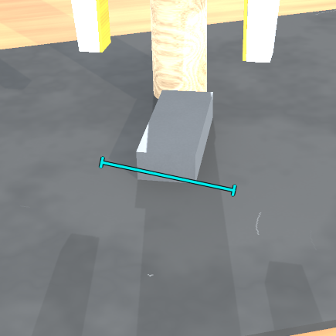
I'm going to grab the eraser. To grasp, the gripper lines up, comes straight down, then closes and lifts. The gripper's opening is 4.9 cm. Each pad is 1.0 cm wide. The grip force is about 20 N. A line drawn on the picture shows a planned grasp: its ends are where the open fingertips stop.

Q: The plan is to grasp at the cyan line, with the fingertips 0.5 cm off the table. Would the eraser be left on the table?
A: Yes.
